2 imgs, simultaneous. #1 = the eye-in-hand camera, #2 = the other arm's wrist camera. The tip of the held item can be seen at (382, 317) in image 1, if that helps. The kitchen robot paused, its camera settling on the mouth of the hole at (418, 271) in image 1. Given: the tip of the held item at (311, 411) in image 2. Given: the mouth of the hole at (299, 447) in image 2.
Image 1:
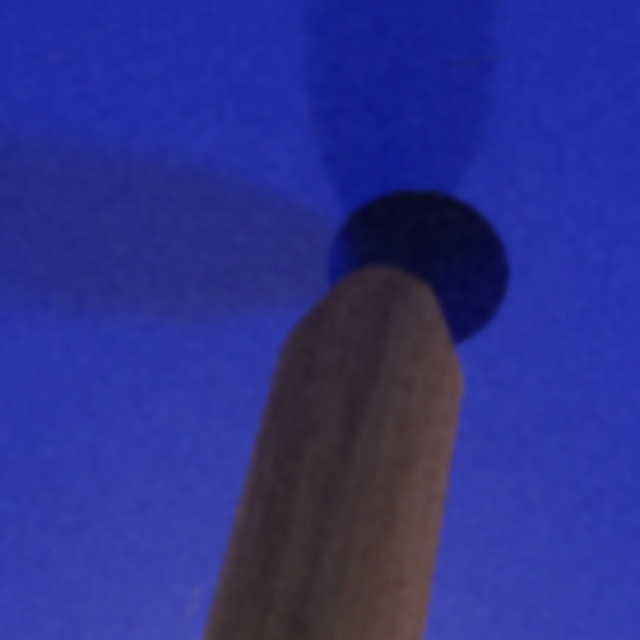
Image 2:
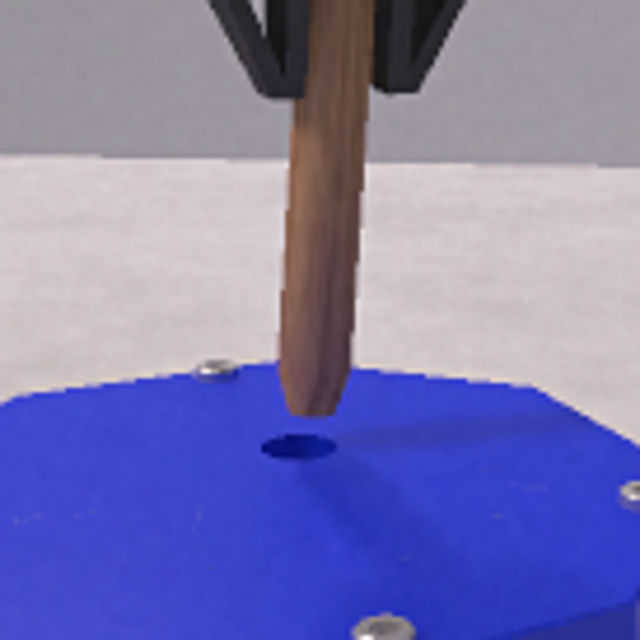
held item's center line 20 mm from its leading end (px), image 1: (332, 554)
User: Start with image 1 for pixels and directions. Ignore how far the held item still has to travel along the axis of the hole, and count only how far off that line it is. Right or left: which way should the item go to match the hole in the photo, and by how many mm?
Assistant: Right, 1.7 mm
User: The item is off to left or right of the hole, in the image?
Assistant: Left
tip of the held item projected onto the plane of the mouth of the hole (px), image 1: (387, 272)
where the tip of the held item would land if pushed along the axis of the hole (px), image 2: (311, 445)
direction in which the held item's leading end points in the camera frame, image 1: [0.09, -0.31, 0.95]
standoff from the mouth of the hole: 4.8 mm
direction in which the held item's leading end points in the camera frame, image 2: [-0.10, 0.98, 0.16]
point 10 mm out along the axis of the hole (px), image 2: (299, 375)
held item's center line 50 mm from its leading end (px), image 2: (335, 33)
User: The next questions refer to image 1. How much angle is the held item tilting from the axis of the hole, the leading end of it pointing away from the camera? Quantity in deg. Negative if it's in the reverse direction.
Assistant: -2
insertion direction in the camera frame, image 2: [-0.06, 0.97, 0.23]
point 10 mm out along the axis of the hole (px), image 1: (410, 369)
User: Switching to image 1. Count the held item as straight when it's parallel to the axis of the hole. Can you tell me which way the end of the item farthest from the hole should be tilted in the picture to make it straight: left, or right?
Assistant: Right
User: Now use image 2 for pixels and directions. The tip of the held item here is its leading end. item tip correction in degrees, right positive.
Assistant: 3
